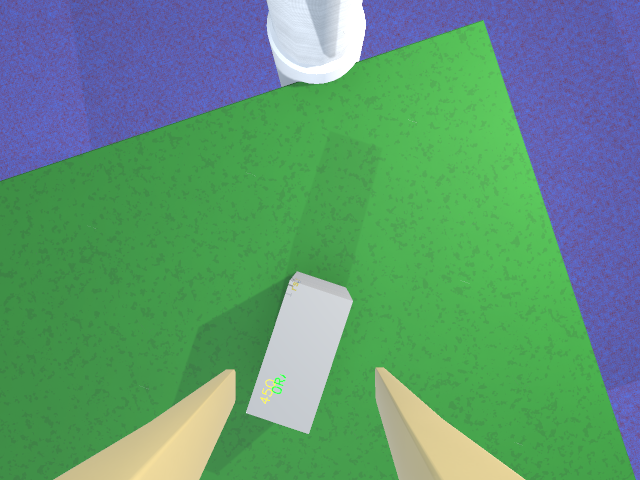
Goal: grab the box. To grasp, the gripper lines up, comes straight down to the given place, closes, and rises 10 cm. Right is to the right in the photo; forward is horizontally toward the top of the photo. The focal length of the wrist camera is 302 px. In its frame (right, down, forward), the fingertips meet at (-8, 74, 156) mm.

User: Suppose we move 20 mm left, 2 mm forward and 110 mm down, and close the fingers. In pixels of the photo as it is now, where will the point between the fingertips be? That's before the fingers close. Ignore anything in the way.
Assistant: (289, 321)

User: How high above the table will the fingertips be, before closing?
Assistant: 25 mm

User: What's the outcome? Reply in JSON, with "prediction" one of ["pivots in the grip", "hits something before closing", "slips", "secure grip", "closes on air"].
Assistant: {"prediction": "hits something before closing"}

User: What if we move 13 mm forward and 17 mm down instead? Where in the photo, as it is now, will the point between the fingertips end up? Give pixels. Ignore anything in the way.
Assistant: (306, 347)

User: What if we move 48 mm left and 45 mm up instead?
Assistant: (168, 442)

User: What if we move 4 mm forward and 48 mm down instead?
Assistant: (309, 343)

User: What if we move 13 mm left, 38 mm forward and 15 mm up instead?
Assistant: (274, 317)
